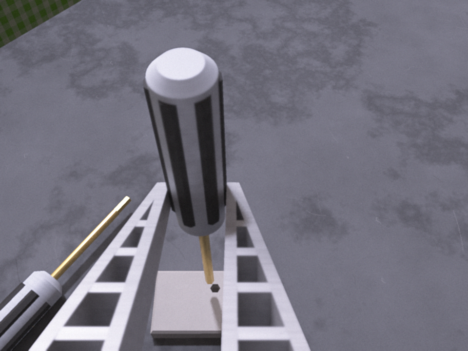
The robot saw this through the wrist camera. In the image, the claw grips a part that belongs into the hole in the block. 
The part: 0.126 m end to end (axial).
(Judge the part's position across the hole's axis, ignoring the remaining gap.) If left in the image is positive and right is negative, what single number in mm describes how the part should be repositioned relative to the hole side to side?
-2.1 mm
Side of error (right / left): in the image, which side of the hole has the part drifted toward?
Left
